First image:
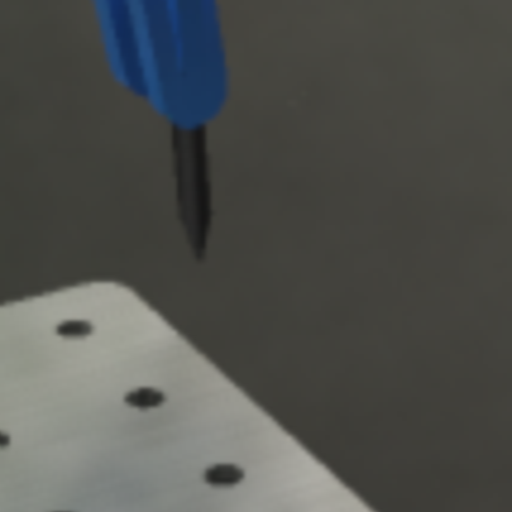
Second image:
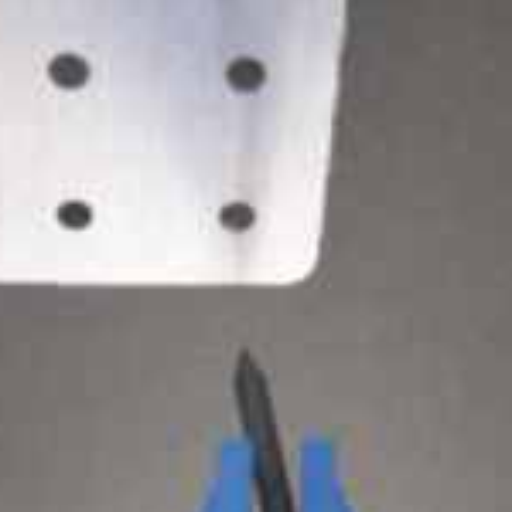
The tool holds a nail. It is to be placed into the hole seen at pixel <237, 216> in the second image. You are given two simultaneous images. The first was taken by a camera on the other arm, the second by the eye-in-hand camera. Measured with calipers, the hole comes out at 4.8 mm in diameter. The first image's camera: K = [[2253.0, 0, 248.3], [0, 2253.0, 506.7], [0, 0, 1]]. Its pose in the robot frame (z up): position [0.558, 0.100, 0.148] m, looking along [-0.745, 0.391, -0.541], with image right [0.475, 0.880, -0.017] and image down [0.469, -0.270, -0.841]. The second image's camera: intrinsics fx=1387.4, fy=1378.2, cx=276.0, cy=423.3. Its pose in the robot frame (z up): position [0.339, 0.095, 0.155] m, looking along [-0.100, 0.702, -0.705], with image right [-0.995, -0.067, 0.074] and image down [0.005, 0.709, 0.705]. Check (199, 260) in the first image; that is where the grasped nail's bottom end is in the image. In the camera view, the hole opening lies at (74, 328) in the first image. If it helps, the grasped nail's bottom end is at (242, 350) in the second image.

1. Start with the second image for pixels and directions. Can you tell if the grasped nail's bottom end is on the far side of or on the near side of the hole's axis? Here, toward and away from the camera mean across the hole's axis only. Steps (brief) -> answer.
The second image: tip at (242, 350), hole at (237, 216)
The first image: tip at (199, 260), hole at (74, 328)
Let g be the gap along the axis, d the offset away from the second image's camera, and s the offset to the right in the second image
s ≈ -0.8 mm
In the second image it looks 17.4 mm out along the axis: 0.6 g + 0.8 d = 17.4
In the first image it looks 7.8 mm out along the axis: 0.88 g + 0.23 d + 0.41 s = 7.8
Solving: g = 4.4 mm, d = 18.4 mm
So: far side

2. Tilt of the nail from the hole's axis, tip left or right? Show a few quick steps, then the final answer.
Tip at (242, 350)
20 mm back along its center line: (266, 457)
If it were straight, that would be at (252, 459)
The difference has a component of 14.3 px right
At about 8.23 px/mm, that's 14.3 / 8.23 = 1.7 mm
Its rear end leans asin(1.7 / 20) = 5° that way, so its tip points left
So: left
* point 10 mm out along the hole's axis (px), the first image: (70, 257)
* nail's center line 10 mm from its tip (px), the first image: (193, 186)
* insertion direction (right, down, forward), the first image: [0.02, 0.84, 0.54]
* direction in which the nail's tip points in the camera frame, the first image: [0.07, 0.87, 0.48]
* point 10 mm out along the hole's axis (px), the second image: (241, 266)
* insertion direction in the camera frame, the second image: [-0.07, -0.71, 0.70]
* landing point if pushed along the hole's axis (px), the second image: (240, 328)
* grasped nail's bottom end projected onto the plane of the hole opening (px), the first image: (200, 290)
